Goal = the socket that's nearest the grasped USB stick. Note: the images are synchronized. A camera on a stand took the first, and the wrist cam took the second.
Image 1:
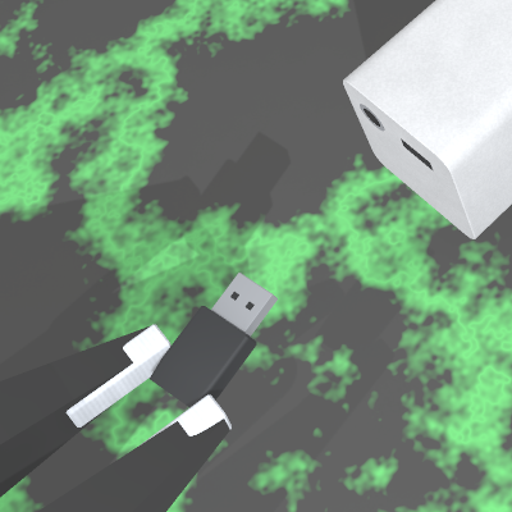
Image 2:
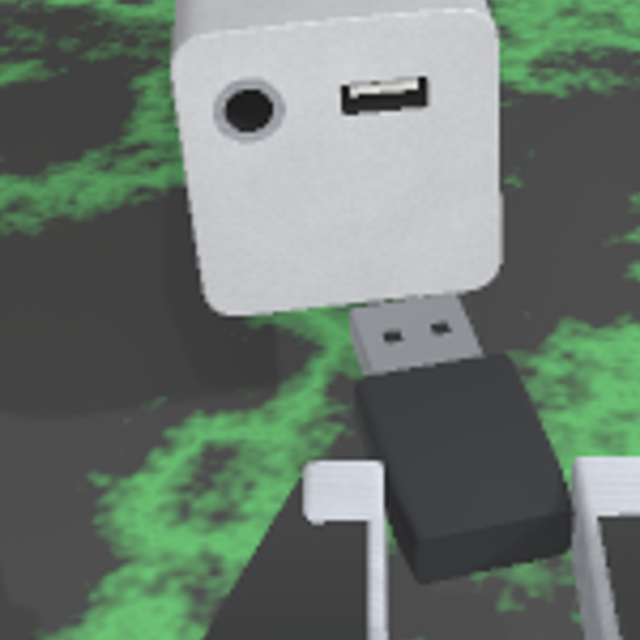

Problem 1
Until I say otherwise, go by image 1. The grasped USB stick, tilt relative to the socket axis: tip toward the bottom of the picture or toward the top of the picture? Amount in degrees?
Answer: up, 12°

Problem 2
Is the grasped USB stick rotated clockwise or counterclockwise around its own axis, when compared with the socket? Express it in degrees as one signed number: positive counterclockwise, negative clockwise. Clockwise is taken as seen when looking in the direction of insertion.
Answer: -3

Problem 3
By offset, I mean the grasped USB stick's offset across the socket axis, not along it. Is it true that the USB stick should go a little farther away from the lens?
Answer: No

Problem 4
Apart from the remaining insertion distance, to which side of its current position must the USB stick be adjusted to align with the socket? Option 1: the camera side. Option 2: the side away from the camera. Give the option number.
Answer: 1
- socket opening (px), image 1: (416, 154)
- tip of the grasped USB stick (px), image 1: (258, 285)
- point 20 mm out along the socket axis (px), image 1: (363, 203)
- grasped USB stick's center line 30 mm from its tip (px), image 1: (186, 382)
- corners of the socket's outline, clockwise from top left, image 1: (400, 138), (430, 162), (433, 171), (404, 146)
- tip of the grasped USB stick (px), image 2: (402, 313)
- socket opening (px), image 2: (385, 96)
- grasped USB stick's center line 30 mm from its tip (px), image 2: (482, 513)
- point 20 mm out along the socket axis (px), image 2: (398, 163)
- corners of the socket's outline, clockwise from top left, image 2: (339, 85), (428, 76), (429, 107), (342, 115)
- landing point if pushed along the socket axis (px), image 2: (363, 97)
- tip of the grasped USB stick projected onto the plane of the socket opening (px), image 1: (409, 148)
